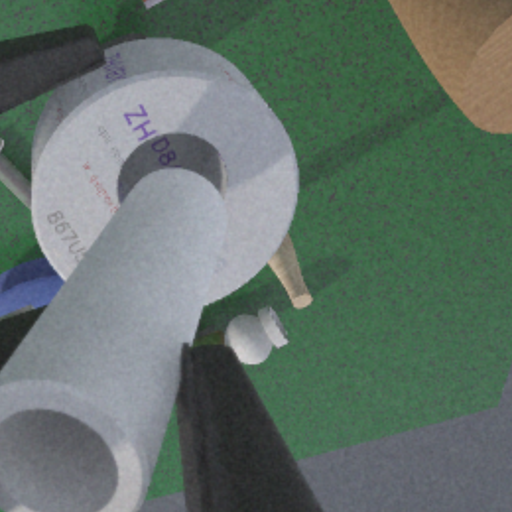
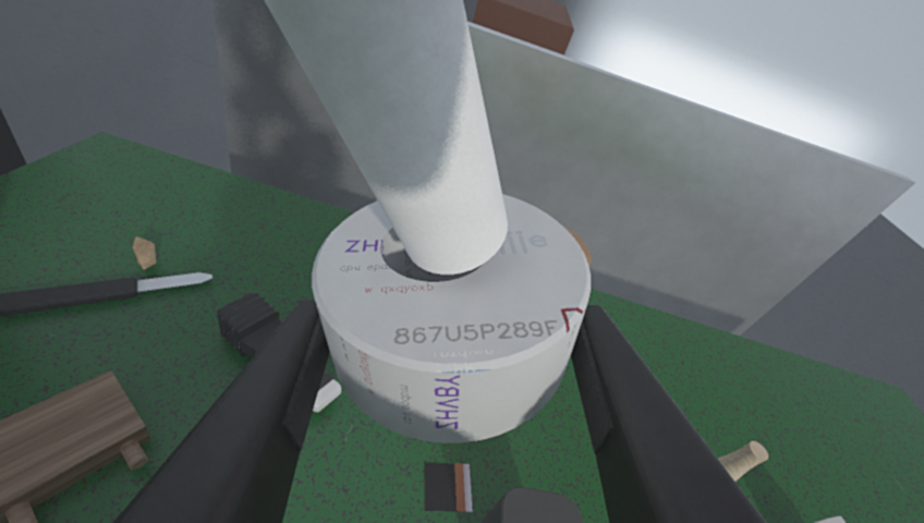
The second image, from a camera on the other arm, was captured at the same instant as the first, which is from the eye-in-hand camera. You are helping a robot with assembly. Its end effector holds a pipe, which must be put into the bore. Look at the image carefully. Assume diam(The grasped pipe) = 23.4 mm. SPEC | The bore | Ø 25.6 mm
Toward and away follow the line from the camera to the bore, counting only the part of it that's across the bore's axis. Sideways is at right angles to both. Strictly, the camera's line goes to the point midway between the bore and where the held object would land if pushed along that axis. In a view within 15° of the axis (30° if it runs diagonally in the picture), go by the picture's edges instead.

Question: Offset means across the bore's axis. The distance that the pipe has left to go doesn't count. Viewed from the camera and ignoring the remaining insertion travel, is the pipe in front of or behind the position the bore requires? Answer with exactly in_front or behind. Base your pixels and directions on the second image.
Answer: in_front

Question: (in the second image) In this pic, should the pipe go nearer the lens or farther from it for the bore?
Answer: Farther

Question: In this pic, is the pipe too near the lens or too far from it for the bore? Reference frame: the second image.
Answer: Too near

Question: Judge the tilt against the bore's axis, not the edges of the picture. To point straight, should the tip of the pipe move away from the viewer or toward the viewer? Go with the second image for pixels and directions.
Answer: toward

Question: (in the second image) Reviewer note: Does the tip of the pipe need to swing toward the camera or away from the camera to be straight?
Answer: The tip needs to swing 14° toward the camera.

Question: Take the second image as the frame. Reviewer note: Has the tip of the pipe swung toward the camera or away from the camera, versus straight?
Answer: The tip has swung 14° away from the camera.

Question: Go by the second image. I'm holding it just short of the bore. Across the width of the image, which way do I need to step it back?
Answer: To the left.

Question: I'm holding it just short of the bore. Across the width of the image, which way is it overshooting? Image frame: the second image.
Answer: To the right.

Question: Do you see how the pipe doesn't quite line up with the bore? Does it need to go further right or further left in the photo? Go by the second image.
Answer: It needs to go further left.

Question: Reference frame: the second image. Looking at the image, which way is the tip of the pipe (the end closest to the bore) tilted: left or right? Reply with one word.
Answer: right

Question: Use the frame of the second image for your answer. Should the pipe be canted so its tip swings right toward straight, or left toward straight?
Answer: Left

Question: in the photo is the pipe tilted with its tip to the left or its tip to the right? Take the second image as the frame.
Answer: right
